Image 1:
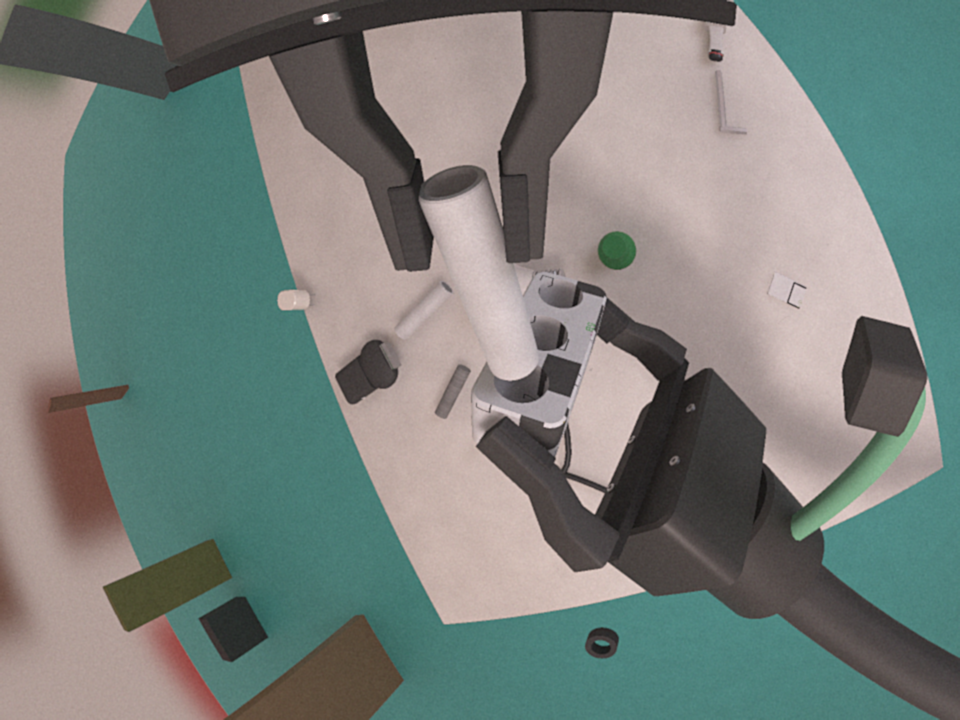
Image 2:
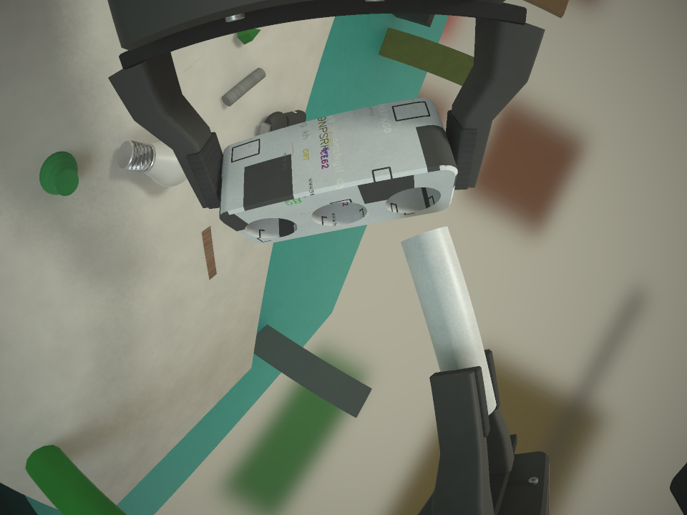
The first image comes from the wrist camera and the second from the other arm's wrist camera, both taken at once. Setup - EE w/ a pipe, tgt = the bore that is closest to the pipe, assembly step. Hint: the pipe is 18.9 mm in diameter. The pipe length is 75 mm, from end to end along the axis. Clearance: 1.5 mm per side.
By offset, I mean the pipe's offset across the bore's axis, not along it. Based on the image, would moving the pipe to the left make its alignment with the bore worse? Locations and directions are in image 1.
Yes
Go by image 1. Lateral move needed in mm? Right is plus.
3.8 mm
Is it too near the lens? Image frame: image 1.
Yes
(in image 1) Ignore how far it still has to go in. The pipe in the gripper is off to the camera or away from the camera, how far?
To the camera, 0.8 mm.
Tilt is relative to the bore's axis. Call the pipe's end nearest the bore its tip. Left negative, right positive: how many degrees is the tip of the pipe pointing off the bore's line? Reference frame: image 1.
15°
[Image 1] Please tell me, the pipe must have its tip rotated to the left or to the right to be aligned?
To the left.
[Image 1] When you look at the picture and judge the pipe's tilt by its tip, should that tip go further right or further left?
The tip should go further left.
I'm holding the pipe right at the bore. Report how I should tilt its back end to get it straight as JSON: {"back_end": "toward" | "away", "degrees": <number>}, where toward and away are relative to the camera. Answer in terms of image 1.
{"back_end": "away", "degrees": 5}
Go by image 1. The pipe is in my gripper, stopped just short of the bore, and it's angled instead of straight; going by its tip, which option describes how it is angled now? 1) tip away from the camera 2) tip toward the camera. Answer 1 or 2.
1
